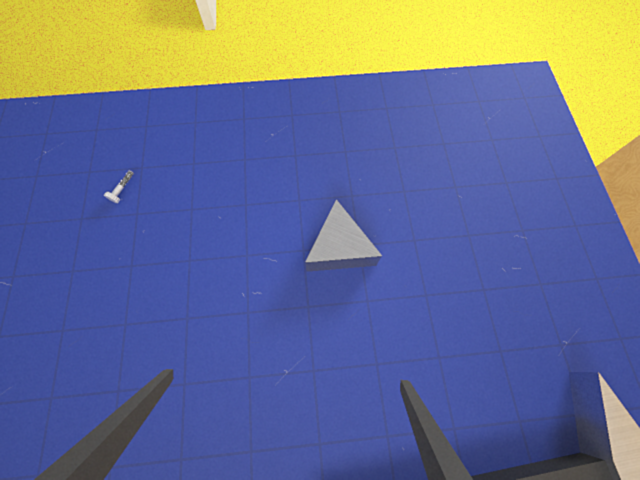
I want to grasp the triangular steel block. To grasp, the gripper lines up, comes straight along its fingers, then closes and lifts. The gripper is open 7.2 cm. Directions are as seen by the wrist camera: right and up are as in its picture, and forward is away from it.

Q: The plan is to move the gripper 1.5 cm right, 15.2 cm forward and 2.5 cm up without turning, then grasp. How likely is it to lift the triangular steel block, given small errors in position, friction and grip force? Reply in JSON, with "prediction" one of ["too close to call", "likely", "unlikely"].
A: {"prediction": "too close to call"}
